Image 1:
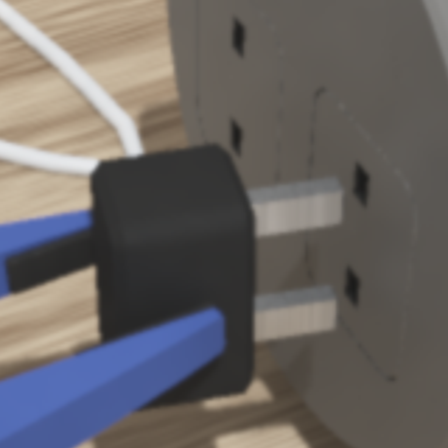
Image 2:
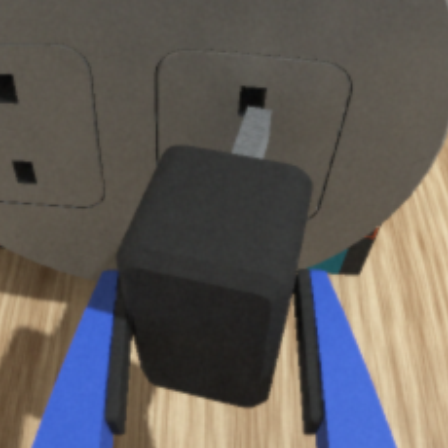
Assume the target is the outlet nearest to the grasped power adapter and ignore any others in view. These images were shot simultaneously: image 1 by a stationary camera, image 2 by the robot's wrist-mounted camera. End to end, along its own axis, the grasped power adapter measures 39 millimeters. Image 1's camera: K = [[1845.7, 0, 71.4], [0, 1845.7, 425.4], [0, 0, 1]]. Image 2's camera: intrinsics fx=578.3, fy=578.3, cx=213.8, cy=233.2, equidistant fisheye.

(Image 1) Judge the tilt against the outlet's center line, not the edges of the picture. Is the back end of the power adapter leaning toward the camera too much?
No
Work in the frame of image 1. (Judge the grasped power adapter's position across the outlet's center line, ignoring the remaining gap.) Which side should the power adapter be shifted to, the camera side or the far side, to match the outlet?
The far side, 1 mm.
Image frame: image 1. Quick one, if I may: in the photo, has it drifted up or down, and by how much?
Down, 2 mm
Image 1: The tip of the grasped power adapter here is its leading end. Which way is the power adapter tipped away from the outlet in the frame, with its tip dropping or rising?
dropping
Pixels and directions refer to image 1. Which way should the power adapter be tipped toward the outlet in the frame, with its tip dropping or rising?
rising
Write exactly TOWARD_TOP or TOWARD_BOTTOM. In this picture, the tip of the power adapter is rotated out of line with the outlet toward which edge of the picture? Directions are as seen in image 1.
TOWARD_BOTTOM
